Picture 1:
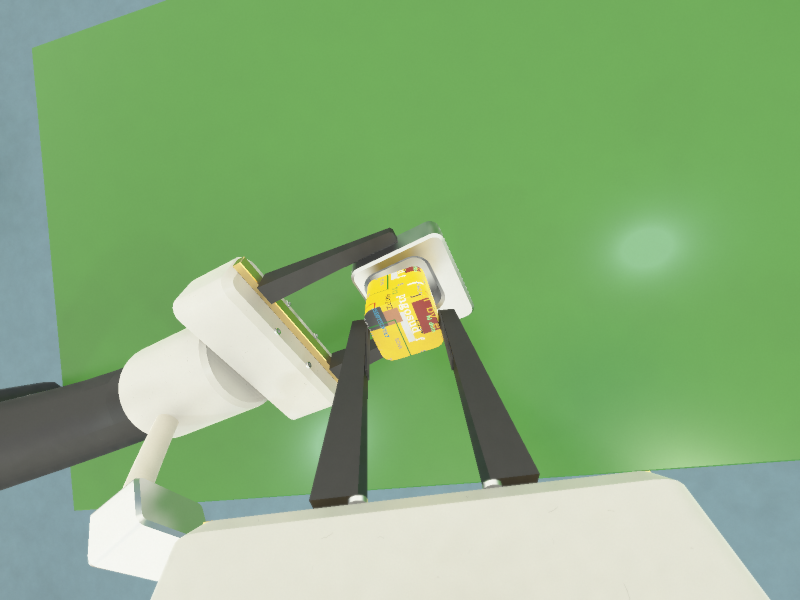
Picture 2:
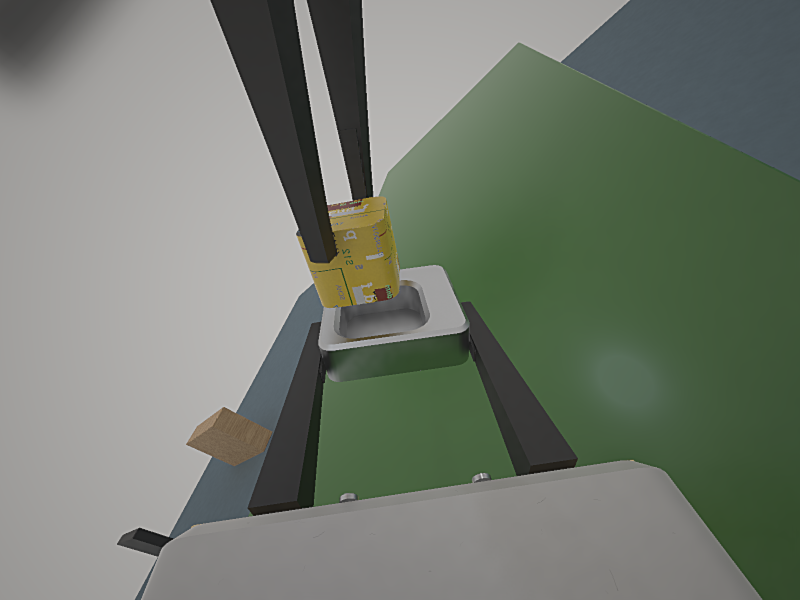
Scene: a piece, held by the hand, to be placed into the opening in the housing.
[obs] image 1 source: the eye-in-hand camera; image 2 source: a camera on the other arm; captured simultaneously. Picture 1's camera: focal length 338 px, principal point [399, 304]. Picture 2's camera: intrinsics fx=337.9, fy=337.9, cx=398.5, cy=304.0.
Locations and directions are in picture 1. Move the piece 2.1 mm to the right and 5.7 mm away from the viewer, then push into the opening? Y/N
No. Swing the piece's tail end 4 deg away from the viewer, pivoting on its leading end. Roll it 6 deg anticlockwise, as seen from its tail end. Then make that move, and push it straight in.
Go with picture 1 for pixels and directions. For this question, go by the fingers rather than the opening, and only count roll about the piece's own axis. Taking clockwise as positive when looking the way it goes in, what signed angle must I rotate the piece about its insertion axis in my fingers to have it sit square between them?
14°
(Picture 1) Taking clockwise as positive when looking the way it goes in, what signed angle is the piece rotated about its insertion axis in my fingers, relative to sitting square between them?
-14°
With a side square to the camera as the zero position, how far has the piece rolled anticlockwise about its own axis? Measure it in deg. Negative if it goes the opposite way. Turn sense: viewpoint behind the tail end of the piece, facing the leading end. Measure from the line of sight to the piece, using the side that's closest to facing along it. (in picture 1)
+16
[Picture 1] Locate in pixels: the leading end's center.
[402, 297]
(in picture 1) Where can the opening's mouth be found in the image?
[405, 292]
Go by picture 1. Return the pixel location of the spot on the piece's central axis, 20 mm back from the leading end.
[403, 316]
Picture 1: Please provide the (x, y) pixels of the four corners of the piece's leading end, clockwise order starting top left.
[364, 282], [420, 263], [438, 311], [385, 328]
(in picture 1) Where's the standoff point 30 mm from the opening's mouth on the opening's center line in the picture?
[409, 323]
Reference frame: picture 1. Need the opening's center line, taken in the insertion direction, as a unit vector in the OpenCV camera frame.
[-0.06, -0.57, 0.82]
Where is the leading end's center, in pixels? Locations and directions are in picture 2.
[363, 283]
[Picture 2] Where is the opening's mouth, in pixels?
[380, 305]
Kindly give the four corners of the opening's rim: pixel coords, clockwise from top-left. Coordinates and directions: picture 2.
[341, 290], [415, 280], [428, 325], [337, 337]
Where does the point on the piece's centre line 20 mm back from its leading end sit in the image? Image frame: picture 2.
[351, 241]
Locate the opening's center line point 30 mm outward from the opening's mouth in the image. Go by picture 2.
[371, 246]
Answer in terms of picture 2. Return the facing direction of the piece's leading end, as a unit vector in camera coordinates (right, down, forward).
[0.18, 0.81, 0.56]
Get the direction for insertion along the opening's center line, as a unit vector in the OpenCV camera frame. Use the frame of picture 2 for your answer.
[0.10, 0.82, 0.56]
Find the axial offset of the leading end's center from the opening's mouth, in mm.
13.1
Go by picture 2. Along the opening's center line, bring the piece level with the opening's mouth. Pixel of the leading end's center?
[367, 307]
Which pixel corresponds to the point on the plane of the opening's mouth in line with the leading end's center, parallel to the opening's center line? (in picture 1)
[400, 285]
